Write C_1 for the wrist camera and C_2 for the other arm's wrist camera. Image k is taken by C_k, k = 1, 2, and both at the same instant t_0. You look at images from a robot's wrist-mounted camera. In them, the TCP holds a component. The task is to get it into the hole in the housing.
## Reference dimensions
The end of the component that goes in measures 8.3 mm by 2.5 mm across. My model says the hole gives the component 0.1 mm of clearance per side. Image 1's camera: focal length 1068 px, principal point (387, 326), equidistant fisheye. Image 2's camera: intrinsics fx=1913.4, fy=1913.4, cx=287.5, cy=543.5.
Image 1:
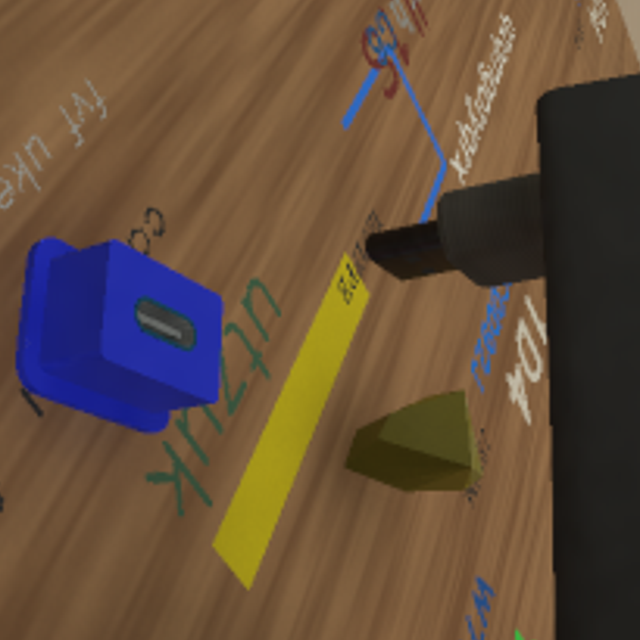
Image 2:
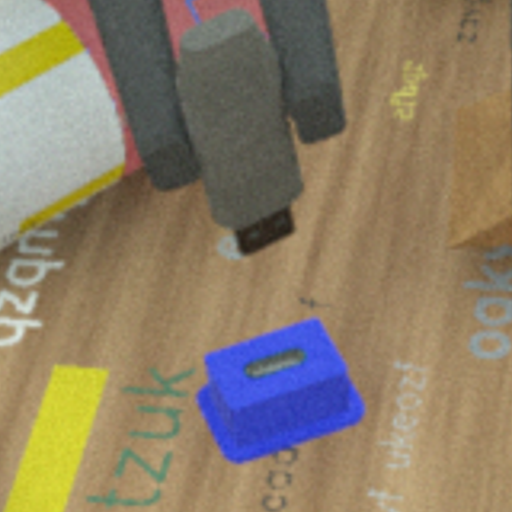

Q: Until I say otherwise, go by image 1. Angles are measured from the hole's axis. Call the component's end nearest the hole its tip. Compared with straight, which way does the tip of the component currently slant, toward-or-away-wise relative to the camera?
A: Toward the camera
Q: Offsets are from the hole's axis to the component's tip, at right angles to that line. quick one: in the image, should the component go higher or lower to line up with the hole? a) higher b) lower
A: b
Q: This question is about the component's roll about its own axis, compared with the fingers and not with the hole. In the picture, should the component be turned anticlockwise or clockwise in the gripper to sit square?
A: clockwise
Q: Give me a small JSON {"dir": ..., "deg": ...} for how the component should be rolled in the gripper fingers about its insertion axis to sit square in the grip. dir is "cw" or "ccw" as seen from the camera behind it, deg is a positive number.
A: {"dir": "cw", "deg": 18}
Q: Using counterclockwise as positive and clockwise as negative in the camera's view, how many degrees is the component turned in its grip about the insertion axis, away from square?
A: +18°
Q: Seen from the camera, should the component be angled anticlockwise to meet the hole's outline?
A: No
